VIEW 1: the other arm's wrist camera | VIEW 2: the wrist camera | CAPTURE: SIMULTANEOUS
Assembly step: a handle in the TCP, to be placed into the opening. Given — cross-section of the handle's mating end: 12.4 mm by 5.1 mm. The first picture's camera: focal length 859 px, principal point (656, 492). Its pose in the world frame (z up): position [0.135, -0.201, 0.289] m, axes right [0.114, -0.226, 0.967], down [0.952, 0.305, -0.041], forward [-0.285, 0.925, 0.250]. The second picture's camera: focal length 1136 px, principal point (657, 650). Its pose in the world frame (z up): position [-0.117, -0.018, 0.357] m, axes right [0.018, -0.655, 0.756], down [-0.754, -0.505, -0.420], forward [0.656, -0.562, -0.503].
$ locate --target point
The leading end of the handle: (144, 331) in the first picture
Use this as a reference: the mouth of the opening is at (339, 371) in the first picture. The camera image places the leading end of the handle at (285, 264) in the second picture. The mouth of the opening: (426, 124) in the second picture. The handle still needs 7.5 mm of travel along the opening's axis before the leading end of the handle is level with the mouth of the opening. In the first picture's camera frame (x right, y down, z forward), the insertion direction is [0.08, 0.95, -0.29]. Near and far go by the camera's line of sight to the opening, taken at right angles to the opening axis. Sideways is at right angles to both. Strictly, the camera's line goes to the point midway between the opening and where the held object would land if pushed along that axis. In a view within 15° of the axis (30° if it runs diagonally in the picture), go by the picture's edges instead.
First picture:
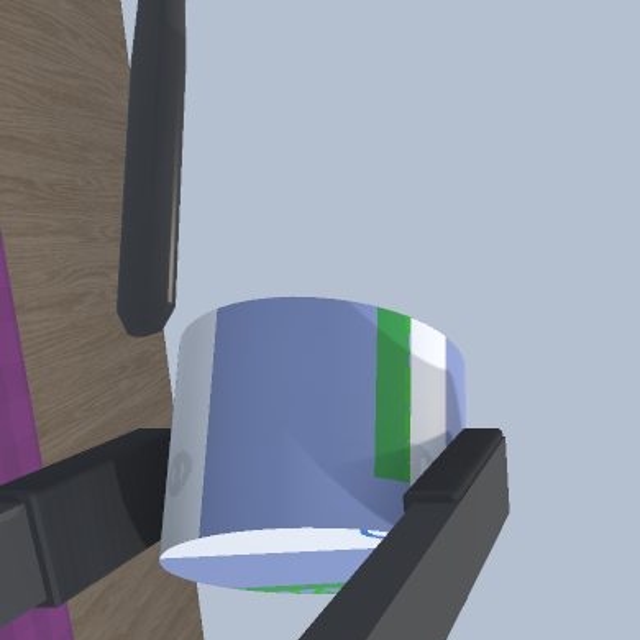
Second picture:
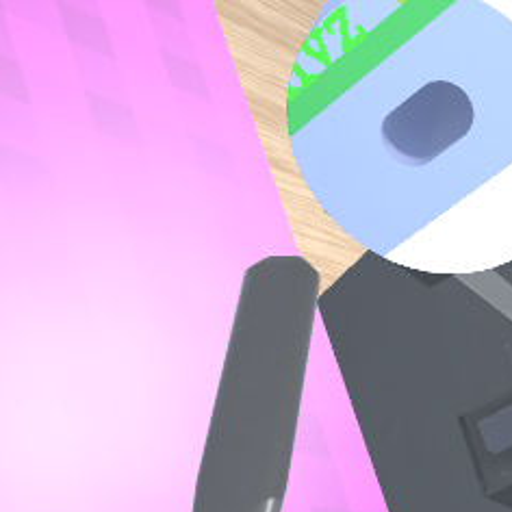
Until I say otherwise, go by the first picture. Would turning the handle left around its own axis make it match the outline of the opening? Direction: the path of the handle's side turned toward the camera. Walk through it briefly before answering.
Across its leading end, its midline runs from (135, 328) to (153, 334)
Matched to the opening, that would run from (140, 328) to (148, 334)
So it's rolled about 35° left
So: No

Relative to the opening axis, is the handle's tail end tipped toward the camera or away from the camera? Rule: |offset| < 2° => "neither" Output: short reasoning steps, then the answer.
Leading end at (144, 331)
50 mm back along its center line: (157, 74)
If it were straight, that would be at (169, 96)
The difference has a component of 21.0 px toward the camera
At about 3.73 px/mm, that's 21.0 / 3.73 = 5.6 mm
Its tail end leans asin(5.6 / 50) = 6° that way, so its leading end points away from the camera
So: Toward

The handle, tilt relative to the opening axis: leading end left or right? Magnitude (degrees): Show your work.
Leading end at (144, 331)
50 mm back along its center line: (157, 74)
If it were straight, that would be at (169, 96)
The difference has a component of 10.9 px left
At about 6.28 px/mm, that's 10.9 / 6.28 = 1.7 mm
Its tail end leans asin(1.7 / 50) = 2° that way, so its leading end points right
So: 2° right

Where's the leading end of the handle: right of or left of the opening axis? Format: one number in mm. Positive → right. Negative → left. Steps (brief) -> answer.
Leading end at (144, 331), opening at (339, 371)
Gap along the axis ≈ 7.5 mm
Pushed straight in, it lands at (140, 370)
Its miss has a component of 198.6 px left
Scale that way ≈ 6.38 px/mm
Offset = 198.6 / 6.38 = 31.1 mm
So: -31.1
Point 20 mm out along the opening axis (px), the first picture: (342, 272)
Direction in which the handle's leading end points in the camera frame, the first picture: [0.06, 0.98, -0.18]
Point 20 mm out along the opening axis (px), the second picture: (409, 182)
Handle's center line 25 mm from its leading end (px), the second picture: (266, 360)
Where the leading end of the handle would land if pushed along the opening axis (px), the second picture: (294, 241)
